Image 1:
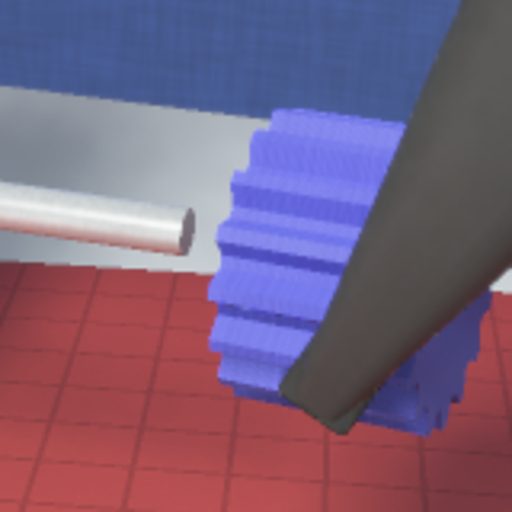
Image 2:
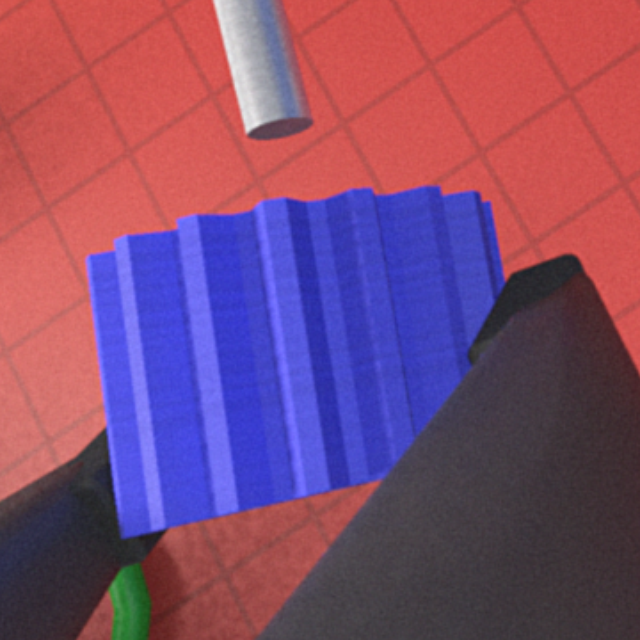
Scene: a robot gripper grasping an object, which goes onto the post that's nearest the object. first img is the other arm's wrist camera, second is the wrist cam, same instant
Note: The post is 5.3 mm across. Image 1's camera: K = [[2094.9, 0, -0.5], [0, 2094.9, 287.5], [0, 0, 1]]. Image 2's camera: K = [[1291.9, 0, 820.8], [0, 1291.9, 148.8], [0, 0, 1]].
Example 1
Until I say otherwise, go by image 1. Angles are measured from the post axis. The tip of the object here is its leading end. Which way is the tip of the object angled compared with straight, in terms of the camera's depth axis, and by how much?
Away from the camera, 5.0°

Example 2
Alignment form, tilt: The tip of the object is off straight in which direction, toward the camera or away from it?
The tip is off straight by 5.0° away from the camera.

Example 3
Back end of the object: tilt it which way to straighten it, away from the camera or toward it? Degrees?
Away from the camera, 5.0°

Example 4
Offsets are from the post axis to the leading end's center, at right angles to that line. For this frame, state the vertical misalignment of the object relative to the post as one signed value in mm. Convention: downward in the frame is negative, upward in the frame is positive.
-0.9 mm

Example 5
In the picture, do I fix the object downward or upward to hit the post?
Fix it upward in the picture.

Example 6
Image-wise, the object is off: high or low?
Low

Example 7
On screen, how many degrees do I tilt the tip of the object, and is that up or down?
1.7°, down

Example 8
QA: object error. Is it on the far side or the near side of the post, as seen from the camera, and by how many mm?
Near side, 0.7 mm

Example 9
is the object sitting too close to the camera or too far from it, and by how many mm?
too close to the camera, 0.7 mm
